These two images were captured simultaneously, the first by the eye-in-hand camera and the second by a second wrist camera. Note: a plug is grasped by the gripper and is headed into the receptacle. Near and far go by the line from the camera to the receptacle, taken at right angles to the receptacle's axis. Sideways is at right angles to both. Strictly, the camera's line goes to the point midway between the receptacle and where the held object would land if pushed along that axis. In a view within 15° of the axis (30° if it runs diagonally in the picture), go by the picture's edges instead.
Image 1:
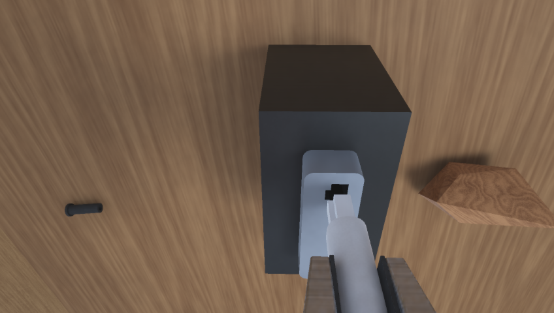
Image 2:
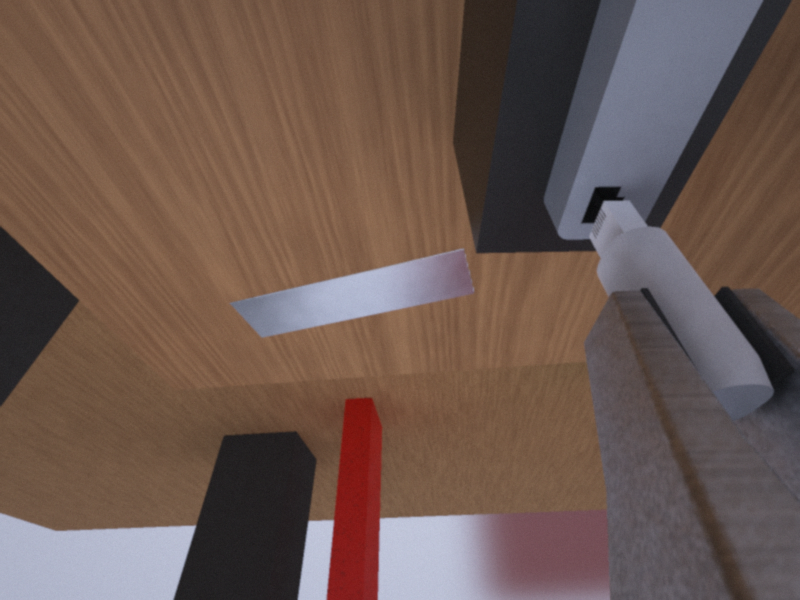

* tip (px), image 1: (340, 204)
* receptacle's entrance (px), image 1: (338, 195)
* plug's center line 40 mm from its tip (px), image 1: (356, 291)
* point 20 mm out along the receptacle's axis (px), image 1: (344, 230)
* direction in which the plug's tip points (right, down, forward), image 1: [0.02, -0.58, 0.82]
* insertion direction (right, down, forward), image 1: [0.02, -0.58, 0.81]
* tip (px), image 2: (608, 218)
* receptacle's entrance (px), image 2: (600, 205)
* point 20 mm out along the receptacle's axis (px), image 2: (628, 252)
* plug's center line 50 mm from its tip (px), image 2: (706, 379)
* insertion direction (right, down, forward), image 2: [-0.01, -0.74, 0.68]
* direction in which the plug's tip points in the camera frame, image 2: [-0.01, -0.74, 0.68]
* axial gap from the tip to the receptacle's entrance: 6.1 mm
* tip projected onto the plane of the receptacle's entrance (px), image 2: (600, 205)
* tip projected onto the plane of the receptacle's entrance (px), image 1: (338, 195)
